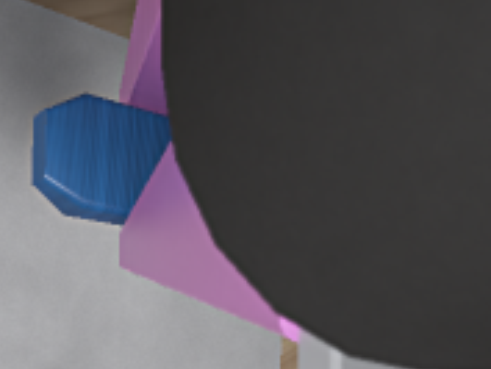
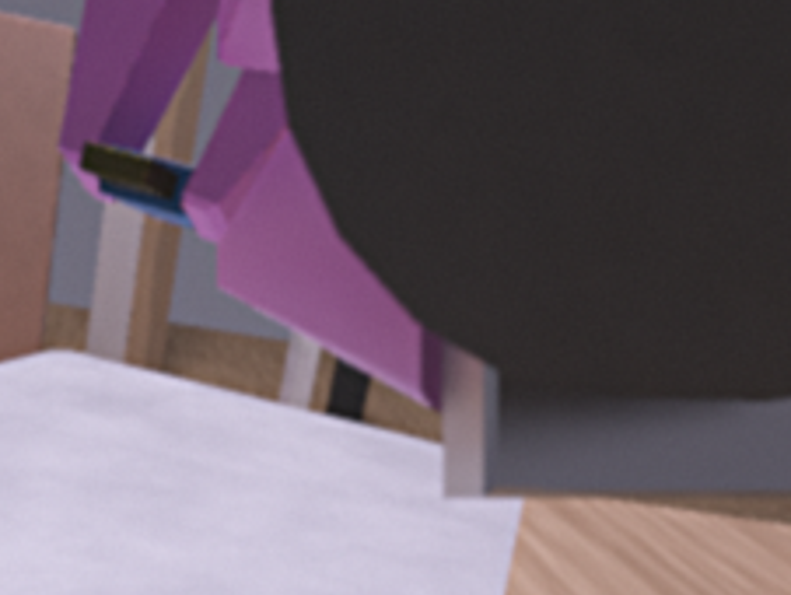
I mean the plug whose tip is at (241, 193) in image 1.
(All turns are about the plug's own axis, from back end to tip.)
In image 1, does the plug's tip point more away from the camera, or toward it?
away

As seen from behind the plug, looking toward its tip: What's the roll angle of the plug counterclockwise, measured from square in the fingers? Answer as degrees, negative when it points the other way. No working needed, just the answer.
-4
